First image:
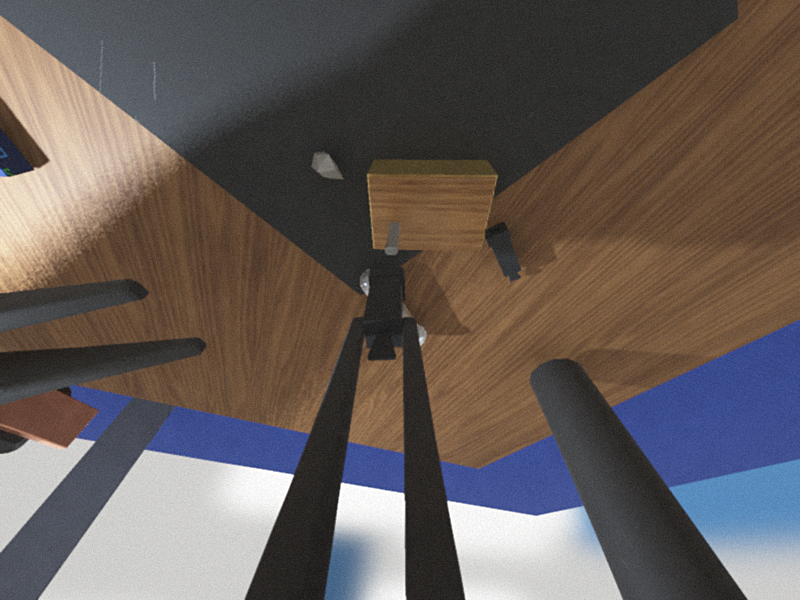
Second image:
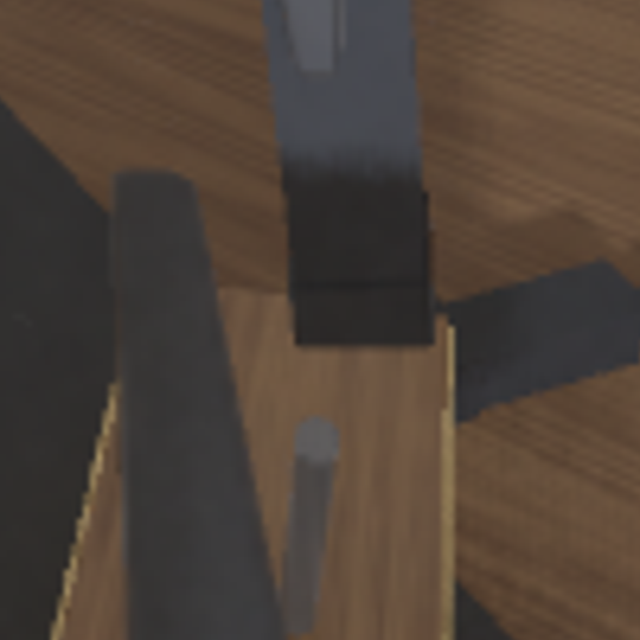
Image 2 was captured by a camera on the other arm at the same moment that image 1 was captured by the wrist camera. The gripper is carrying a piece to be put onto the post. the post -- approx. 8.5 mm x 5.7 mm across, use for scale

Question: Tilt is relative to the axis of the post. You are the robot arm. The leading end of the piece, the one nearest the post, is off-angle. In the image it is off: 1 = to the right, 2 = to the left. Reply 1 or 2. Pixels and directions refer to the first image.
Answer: 2

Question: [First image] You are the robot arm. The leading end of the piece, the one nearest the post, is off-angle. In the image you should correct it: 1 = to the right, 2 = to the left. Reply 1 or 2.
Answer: 1

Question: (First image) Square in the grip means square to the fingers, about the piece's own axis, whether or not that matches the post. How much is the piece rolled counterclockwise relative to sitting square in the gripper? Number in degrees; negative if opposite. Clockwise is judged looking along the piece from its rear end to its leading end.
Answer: 2

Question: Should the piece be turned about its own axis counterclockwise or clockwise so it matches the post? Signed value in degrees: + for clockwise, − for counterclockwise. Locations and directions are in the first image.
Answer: 2

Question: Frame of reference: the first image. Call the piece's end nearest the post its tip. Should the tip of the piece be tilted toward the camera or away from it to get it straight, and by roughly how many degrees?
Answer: Toward the camera, 10°

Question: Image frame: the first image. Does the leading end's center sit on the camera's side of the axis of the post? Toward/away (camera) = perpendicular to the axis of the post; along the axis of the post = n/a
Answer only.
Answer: no
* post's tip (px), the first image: (391, 251)
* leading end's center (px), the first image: (388, 281)
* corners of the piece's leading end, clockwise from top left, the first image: (369, 268), (404, 267), (405, 292), (372, 293)
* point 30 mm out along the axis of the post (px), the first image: (387, 279)
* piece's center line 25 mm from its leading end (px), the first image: (386, 304)
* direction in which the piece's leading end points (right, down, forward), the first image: [0.00, -0.53, 0.85]
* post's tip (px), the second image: (317, 438)
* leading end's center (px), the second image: (365, 297)
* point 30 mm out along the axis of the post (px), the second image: (337, 270)
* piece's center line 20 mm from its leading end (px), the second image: (353, 165)
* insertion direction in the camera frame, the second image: [0.01, 0.82, 0.58]
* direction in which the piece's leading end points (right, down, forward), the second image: [0.16, 0.85, 0.50]
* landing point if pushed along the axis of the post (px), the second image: (345, 442)
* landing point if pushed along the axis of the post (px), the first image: (391, 256)
